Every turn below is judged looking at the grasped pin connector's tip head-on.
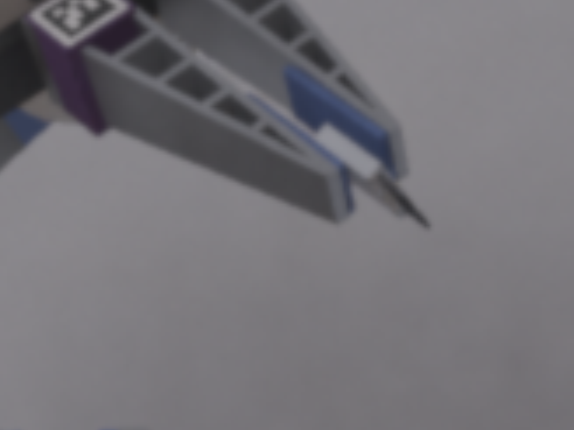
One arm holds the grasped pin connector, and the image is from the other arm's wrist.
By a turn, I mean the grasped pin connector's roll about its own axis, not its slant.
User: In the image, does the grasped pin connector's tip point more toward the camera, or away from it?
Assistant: toward
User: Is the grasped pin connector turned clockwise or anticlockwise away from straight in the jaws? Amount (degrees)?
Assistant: anticlockwise, 19 deg
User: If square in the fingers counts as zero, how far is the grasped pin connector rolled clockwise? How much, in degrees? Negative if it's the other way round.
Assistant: -19
